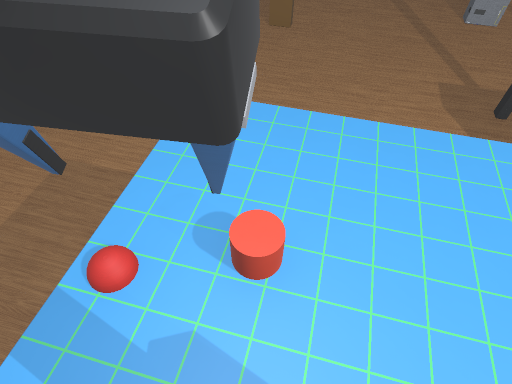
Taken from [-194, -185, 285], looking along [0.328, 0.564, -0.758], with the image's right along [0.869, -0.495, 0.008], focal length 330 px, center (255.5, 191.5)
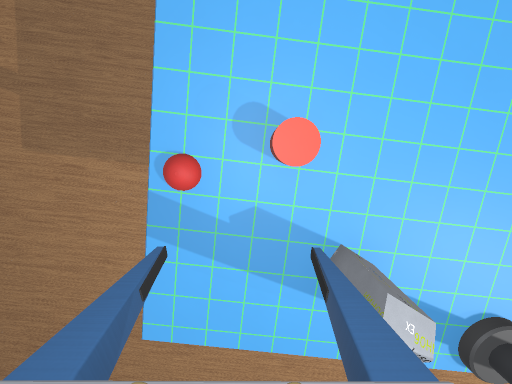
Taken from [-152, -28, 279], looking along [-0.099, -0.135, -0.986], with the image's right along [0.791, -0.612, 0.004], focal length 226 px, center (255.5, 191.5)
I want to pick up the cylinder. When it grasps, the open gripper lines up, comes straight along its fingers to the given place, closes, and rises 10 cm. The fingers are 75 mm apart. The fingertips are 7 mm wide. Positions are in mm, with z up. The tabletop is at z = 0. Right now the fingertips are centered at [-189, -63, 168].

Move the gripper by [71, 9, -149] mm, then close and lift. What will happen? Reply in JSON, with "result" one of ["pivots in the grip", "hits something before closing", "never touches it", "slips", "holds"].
{"result": "holds"}

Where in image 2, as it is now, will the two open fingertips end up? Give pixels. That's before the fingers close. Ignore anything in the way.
[259, 152] and [325, 153]

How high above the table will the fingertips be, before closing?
19 mm

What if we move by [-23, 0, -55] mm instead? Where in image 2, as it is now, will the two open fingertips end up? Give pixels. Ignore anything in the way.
[171, 237] and [269, 238]

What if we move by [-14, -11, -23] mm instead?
[175, 260] and [293, 261]

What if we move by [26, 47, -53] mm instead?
[178, 148] and [284, 149]

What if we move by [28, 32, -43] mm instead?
[190, 164] and [301, 165]

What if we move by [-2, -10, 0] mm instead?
[176, 266] and [318, 267]

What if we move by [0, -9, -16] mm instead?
[186, 250] and [312, 250]

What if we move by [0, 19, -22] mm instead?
[160, 211] and [283, 212]

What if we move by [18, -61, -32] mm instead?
[262, 282] and [371, 282]
